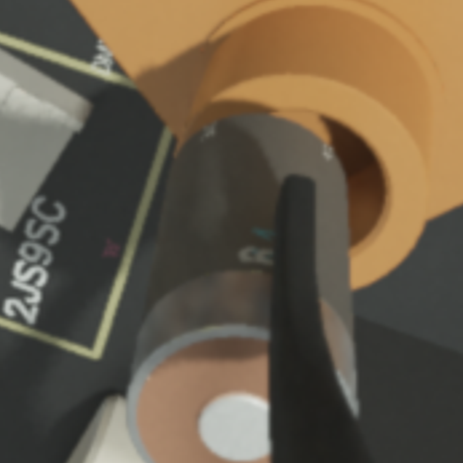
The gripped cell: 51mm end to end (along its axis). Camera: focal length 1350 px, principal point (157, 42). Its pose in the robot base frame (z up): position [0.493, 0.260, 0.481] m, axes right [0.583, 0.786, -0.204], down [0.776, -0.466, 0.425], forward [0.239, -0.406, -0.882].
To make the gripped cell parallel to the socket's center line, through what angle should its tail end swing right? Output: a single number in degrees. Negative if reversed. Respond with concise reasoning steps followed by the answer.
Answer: Leading end at (256, 191)
50 mm back along its center line: (240, 422)
If it were straight, that would be at (194, 423)
The difference has a component of 44.3 px right
At about 8.97 px/mm, that's 44.3 / 8.97 = 4.9 mm
Its tail end leans asin(4.9 / 50) = 6° that way, so its leading end points left
=> -6
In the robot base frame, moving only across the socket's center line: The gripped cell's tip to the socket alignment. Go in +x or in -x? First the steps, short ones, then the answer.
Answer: Move right ≈ 5.9 mm, along [0.72, 0.70, 0.00]
Move away from the camera ≈ 3.9 mm, along [0.70, -0.72, 0.00]
x: 5.9 × 0.72 + 3.9 × 0.7 = 7.0 mm
=> +x
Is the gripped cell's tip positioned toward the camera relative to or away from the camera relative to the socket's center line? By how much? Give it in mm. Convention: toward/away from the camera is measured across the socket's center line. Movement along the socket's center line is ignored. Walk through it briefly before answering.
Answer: Leading end at (256, 191), socket at (297, 190)
Gap along the axis ≈ 9.0 mm
Pushed straight in, it lands at (264, 160)
Its miss has a component of 22.0 px toward the camera
Scale that way ≈ 5.63 px/mm
Offset = 22.0 / 5.63 = 3.9 mm
=> 3.9 mm toward
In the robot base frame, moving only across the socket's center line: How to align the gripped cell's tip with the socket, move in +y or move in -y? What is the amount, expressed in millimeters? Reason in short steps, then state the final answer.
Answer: Move right ≈ 5.9 mm, along [0.72, 0.70, 0.00]
Move away from the camera ≈ 3.9 mm, along [0.70, -0.72, 0.00]
y: 5.9 × 0.7 + 3.9 × -0.72 = 1.3 mm
=> 1.3 mm +y
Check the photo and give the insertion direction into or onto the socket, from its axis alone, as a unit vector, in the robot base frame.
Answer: [0.00, 0.00, -1.00]
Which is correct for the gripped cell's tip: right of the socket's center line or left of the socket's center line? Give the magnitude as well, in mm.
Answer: 5.9 mm left
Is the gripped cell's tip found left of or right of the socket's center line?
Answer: Left
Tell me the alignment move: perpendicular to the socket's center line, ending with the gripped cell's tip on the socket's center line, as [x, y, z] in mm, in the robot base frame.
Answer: [6.9, 1.3, 0.0]
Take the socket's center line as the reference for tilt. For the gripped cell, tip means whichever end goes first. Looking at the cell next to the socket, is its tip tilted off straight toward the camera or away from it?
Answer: Its tip is tilted off away from the camera.
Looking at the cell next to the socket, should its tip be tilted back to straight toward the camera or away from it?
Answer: Its tip should be tilted back toward the camera.
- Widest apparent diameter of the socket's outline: 175 px
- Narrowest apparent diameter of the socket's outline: 147 px
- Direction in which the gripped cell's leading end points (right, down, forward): [0.10, -0.42, 0.90]
